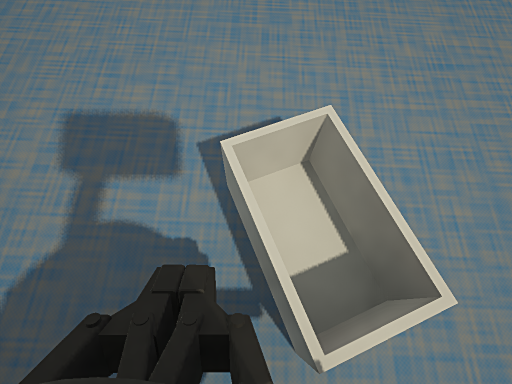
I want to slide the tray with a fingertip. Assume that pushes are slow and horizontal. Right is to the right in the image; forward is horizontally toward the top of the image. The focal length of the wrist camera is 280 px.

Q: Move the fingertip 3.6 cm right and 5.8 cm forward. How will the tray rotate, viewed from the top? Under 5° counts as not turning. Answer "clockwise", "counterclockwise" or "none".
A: clockwise
